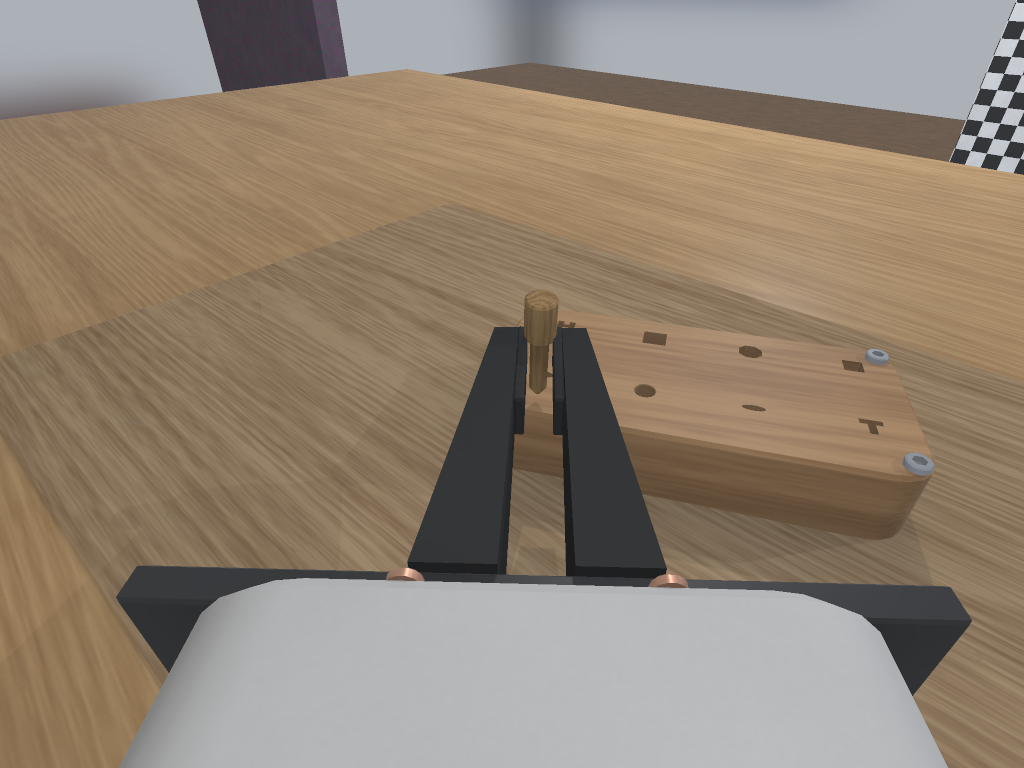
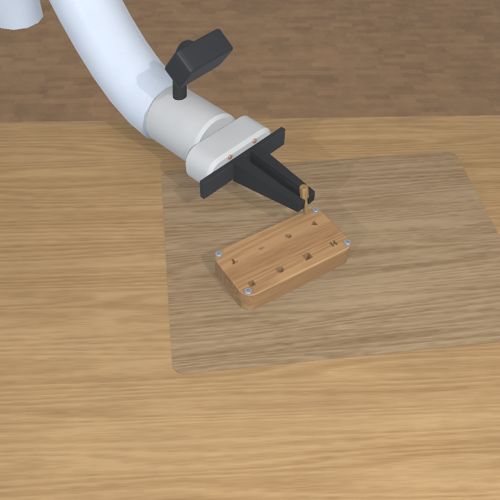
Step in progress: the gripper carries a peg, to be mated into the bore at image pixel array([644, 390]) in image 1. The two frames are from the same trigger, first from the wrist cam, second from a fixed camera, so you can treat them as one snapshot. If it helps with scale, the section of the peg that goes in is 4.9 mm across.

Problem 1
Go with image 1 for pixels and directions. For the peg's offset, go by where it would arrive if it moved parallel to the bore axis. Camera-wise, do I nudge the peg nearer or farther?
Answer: farther

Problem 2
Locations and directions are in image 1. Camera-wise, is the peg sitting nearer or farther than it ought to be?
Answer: nearer

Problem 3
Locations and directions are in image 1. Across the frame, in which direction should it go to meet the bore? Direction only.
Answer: right

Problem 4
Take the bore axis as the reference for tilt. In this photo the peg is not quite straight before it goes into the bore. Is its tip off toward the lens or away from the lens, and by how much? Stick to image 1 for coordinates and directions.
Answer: Away from the lens, 10°

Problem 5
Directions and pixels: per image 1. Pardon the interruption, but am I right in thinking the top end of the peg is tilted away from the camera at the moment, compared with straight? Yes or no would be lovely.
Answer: No

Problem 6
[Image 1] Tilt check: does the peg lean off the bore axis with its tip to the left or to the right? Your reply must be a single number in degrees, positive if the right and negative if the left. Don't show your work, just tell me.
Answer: -2

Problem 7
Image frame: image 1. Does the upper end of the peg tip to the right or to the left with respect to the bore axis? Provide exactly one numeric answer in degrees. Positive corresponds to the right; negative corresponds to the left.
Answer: 2

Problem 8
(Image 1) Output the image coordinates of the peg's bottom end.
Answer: (537, 392)

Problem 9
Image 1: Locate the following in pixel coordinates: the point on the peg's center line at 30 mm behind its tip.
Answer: (541, 306)

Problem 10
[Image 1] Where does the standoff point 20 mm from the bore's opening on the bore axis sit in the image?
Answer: (654, 329)

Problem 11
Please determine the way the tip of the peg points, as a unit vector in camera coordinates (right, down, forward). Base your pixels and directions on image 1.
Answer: [-0.01, 0.69, 0.72]

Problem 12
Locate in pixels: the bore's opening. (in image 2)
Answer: (288, 235)

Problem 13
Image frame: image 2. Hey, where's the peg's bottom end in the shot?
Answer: (305, 214)

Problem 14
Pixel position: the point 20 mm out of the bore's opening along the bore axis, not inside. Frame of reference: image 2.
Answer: (289, 220)

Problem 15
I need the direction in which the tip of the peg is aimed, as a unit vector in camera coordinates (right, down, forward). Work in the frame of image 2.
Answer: [0.12, 0.73, 0.67]

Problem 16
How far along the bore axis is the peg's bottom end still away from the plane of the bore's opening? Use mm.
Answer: 2.3 mm

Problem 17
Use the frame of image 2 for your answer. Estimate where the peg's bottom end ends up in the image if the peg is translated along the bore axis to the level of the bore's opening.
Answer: (305, 215)

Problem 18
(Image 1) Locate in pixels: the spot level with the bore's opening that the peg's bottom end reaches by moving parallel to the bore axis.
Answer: (537, 399)
